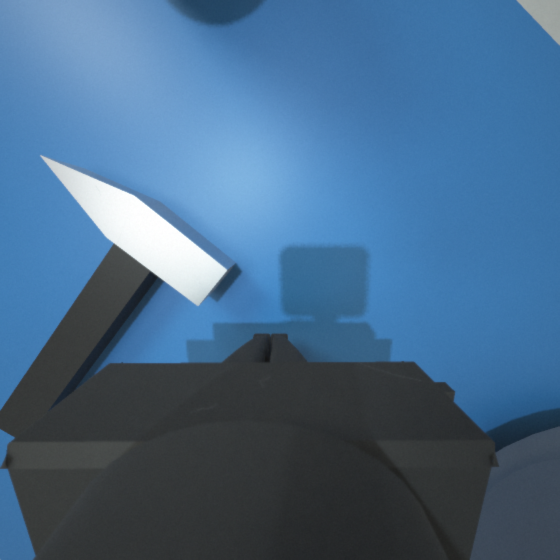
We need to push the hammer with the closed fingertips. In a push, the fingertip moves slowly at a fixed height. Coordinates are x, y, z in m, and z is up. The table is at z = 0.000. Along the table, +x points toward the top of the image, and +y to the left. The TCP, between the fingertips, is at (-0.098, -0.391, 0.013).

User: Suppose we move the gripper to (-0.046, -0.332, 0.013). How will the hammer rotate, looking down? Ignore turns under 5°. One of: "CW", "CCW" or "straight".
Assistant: straight

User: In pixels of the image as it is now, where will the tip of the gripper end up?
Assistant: (159, 251)

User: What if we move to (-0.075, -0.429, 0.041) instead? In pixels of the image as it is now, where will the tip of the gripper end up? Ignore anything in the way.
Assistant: (350, 321)
